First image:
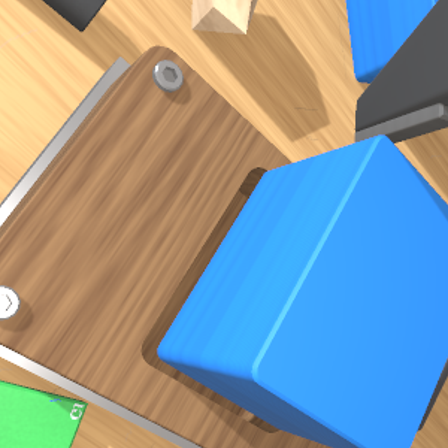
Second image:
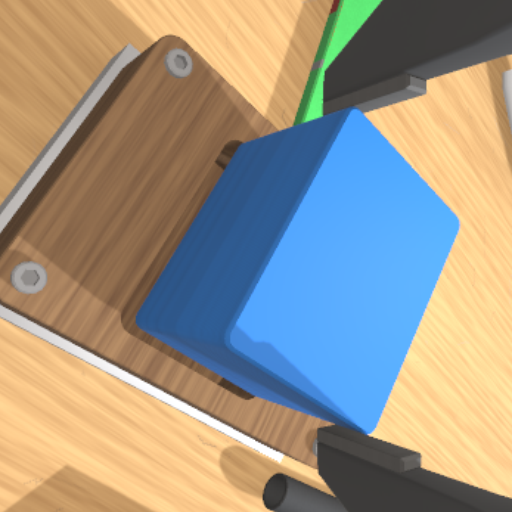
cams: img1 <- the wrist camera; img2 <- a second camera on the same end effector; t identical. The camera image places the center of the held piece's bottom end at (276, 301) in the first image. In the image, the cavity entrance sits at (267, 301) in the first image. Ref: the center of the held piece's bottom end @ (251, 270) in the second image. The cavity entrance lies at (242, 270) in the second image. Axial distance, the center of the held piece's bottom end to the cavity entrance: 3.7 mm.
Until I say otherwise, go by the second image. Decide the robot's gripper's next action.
It's lined up and straight, so guide it straight in.
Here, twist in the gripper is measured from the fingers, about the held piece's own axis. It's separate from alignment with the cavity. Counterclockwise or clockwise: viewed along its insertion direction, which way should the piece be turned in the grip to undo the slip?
It should be turned counterclockwise in the grip.
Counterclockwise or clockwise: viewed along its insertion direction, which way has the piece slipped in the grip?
It has slipped clockwise in the grip.
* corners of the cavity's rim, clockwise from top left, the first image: (256, 160), (367, 260), (277, 438), (133, 356)
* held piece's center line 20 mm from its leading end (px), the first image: (334, 302)
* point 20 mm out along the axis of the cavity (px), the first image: (321, 302)
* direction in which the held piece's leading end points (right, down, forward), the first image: [-0.63, -0.01, 0.78]
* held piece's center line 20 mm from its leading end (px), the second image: (307, 271)
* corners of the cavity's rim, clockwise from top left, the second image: (232, 132), (340, 230), (253, 405), (113, 324)
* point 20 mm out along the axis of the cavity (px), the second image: (296, 271)
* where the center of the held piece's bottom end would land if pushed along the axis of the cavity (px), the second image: (242, 270)
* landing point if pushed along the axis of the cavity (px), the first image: (267, 301)
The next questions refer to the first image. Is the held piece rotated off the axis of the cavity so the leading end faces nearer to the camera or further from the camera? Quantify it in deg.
0°
